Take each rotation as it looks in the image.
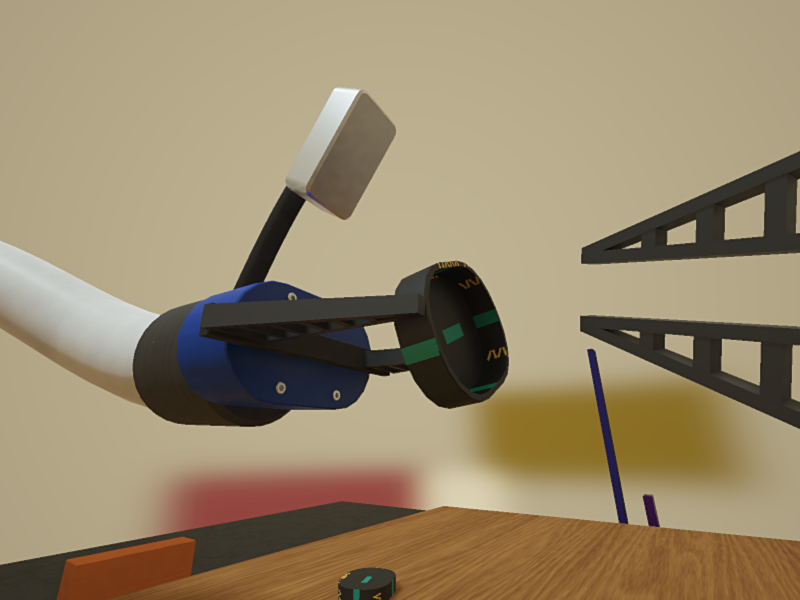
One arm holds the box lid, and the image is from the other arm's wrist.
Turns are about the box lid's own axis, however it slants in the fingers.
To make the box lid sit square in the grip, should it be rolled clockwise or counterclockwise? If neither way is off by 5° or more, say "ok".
Clockwise
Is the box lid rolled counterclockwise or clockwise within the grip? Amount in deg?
Counterclockwise, 24°
